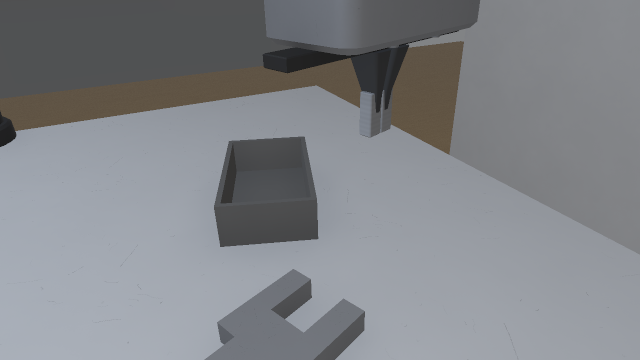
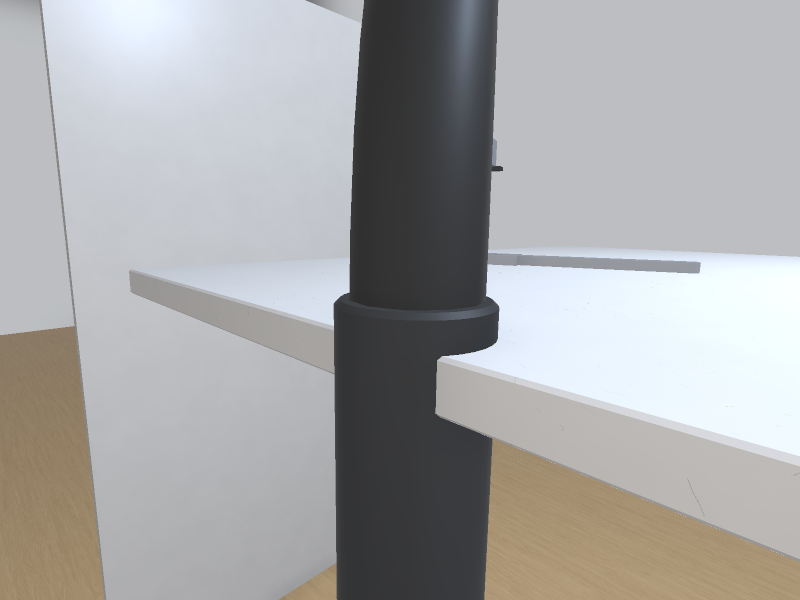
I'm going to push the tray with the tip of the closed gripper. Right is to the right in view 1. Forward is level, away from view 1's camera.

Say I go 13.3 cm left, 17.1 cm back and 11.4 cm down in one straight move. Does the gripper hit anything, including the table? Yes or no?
Yes
